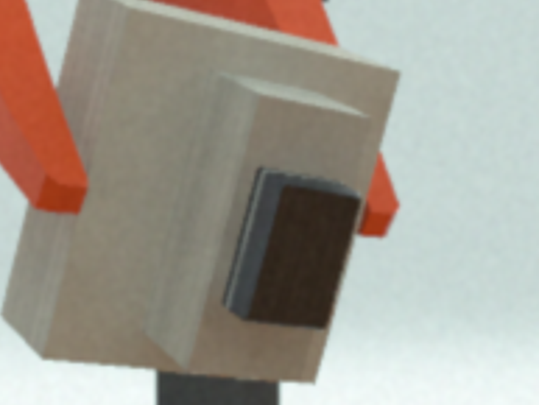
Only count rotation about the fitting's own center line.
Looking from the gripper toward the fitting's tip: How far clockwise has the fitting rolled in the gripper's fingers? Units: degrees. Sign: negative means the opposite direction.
-4

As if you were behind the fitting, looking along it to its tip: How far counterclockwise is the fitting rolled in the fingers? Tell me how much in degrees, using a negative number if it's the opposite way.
+4

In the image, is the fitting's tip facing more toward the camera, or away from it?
toward
